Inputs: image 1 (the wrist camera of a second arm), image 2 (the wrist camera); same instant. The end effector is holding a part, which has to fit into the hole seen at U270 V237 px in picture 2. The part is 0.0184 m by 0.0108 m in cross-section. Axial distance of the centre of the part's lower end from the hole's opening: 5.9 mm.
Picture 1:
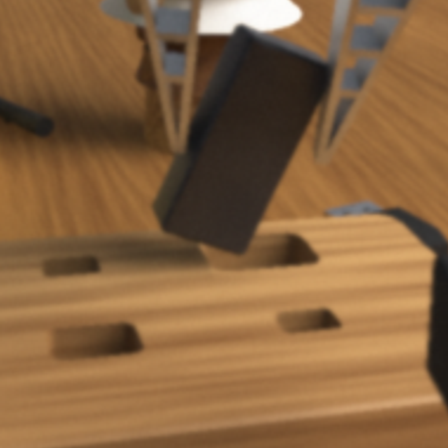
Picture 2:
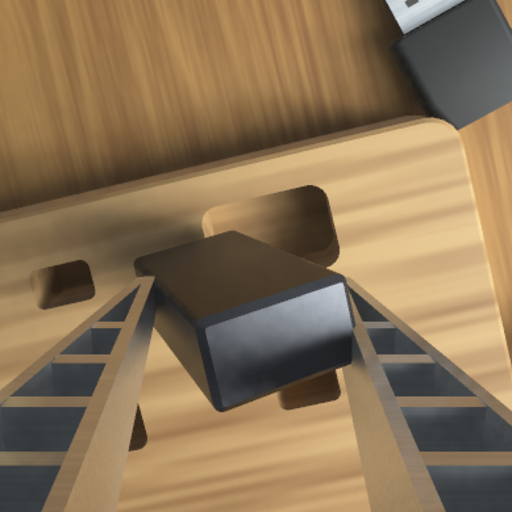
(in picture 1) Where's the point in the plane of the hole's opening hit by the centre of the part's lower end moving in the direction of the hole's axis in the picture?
[194, 260]

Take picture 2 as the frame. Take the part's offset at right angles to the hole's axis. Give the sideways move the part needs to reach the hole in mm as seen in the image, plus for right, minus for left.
+13.1 mm

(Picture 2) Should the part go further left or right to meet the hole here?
right

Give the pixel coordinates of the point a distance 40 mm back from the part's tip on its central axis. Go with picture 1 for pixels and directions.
[284, 48]

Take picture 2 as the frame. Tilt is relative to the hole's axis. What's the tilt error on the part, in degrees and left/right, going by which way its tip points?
22° left

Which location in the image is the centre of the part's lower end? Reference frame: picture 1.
[196, 233]

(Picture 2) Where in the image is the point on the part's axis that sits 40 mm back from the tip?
[282, 341]

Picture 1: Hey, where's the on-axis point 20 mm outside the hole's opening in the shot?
[265, 159]

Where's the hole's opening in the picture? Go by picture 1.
[259, 251]

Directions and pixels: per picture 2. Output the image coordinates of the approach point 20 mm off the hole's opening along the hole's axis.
[269, 266]

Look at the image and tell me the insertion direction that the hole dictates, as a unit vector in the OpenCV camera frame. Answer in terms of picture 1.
[-0.04, 0.93, 0.36]

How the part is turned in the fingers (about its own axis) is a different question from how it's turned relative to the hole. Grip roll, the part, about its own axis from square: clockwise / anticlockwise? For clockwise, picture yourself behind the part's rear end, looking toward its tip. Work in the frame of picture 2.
Anticlockwise

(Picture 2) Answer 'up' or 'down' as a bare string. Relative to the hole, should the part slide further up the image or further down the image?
up

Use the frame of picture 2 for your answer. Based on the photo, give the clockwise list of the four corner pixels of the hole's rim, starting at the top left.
[198, 210], [324, 181], [343, 263], [218, 291]

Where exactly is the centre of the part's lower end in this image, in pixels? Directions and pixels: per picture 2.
[192, 273]

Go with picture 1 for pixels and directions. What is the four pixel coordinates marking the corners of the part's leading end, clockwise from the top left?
[153, 211], [227, 235], [239, 256], [162, 232]

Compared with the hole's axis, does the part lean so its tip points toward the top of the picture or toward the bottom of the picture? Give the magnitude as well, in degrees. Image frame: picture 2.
Down, 4°

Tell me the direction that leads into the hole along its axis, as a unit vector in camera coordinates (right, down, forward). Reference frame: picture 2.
[0.05, -0.10, 0.99]

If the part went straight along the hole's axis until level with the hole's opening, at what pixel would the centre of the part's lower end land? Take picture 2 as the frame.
[196, 264]

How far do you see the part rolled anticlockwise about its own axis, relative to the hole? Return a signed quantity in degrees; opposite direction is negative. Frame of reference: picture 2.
-1

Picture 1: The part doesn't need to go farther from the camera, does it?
Yes, it does.

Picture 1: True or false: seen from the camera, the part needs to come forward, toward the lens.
False
